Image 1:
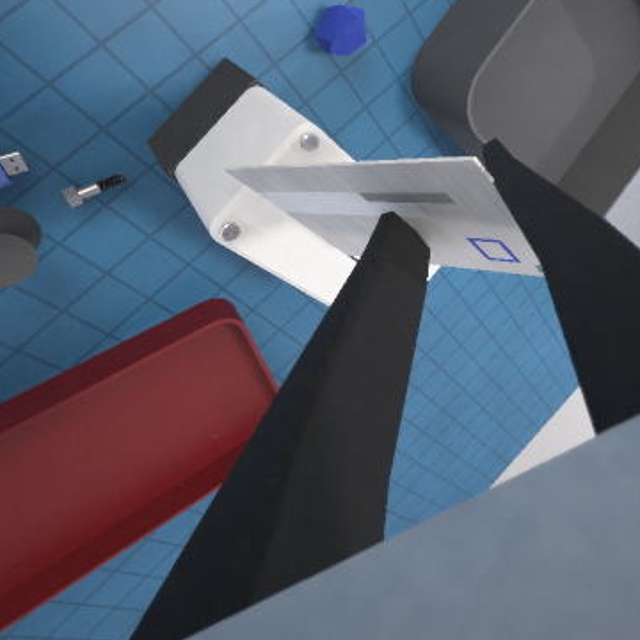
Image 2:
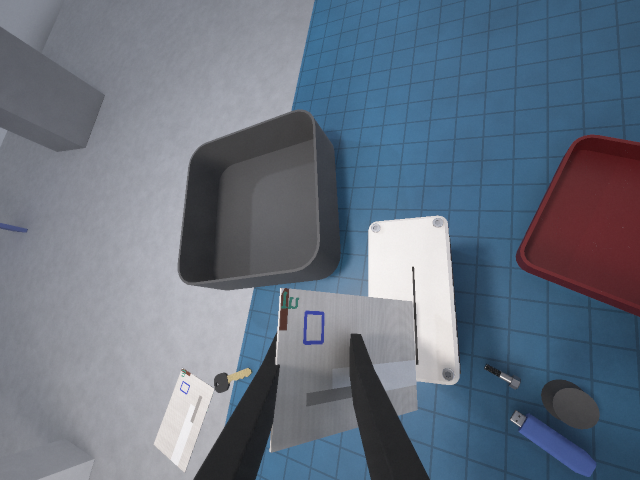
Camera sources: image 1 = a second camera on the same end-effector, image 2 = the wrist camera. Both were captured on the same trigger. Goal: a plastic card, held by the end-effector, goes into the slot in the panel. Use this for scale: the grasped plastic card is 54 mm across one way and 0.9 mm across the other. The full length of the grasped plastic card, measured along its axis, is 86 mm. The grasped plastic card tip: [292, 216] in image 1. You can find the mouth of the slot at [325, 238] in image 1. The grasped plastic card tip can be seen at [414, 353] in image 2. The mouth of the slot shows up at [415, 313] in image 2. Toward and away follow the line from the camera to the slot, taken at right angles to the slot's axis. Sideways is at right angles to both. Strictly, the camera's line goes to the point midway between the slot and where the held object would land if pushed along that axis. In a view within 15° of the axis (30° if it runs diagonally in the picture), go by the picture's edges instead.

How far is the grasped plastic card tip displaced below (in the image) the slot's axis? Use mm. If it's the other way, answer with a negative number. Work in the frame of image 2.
+21

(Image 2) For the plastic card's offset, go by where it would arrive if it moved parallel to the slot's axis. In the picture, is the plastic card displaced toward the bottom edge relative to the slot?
Yes

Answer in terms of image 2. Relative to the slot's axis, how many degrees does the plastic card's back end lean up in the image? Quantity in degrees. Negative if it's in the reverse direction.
0
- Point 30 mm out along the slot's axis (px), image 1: [365, 280]

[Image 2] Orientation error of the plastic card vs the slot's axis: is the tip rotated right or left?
Right
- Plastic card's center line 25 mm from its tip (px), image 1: [345, 218]
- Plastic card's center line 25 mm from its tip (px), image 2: [384, 355]
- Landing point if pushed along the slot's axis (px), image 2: [415, 352]
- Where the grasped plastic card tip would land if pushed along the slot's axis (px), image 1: [284, 207]
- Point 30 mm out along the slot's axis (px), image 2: [407, 311]
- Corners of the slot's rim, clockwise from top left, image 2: [412, 268], [414, 268], [418, 362], [416, 362]
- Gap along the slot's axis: 7 mm
